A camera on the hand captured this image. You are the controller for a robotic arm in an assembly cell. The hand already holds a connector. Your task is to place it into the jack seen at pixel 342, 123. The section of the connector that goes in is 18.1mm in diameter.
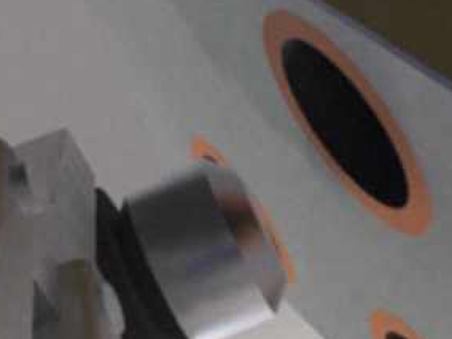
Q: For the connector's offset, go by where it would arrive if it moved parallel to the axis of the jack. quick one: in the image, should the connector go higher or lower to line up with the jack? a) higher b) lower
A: a
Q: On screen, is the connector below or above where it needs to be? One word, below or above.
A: below
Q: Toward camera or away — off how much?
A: 16.8 mm away from the camera.
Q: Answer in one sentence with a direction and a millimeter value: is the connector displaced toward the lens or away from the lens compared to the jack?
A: It is displaced 16.8 mm away from the lens.
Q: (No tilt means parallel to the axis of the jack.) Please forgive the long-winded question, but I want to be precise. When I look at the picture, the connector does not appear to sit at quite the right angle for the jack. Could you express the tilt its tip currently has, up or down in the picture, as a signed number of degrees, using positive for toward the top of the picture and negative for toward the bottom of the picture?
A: -9°
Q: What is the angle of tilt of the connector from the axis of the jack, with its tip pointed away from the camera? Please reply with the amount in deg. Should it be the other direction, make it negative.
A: -14
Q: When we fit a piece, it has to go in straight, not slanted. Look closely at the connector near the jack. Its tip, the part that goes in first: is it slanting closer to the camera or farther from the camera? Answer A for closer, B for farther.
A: A
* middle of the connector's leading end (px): (263, 225)
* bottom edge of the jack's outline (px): (402, 208)
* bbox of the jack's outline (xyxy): [281, 37, 409, 209]
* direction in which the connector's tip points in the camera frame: [0.88, -0.42, -0.22]
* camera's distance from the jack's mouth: 12.2 cm
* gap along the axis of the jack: 7.8 mm
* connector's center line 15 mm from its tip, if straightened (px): (141, 303)
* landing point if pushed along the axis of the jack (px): (325, 185)
